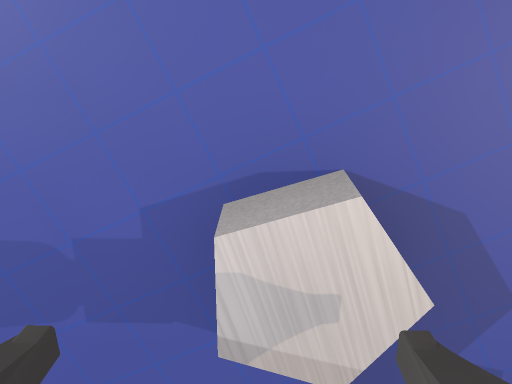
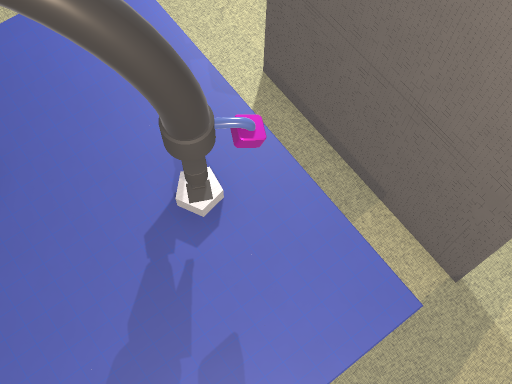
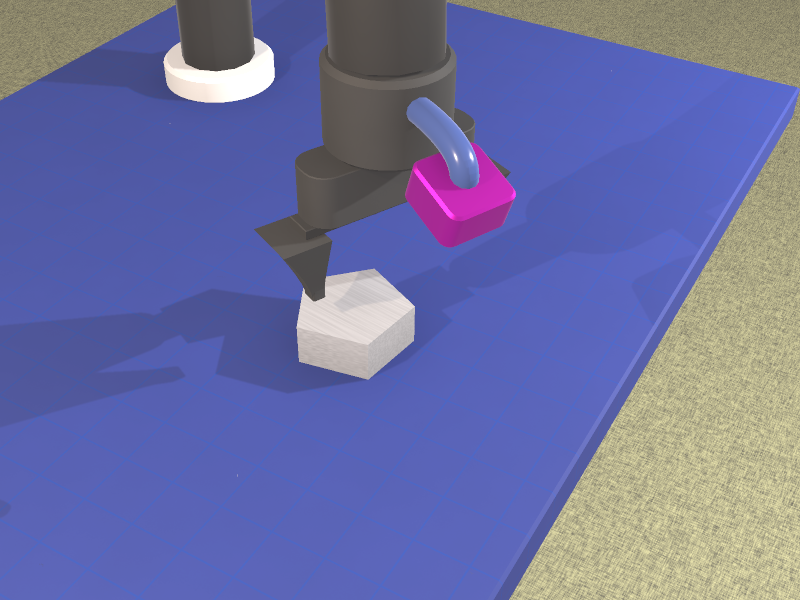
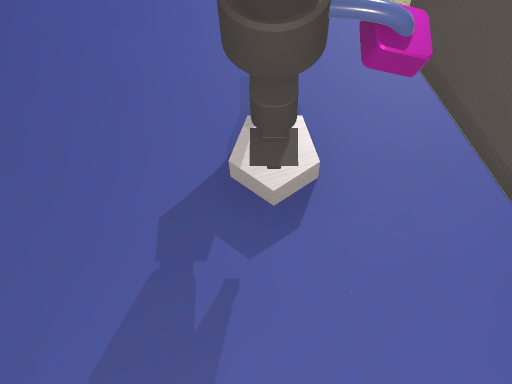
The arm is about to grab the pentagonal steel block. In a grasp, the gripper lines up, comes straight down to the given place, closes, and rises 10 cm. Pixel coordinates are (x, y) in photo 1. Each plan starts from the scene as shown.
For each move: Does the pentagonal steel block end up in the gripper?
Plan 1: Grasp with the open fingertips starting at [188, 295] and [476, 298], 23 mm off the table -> Yes.
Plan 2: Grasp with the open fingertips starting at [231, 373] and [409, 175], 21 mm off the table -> Yes.
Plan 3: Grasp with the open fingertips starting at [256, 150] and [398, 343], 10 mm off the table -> Yes.
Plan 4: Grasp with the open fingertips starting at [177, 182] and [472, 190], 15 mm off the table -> No.
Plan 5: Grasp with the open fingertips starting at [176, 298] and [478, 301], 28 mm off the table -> No.
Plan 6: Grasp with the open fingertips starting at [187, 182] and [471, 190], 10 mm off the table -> No.
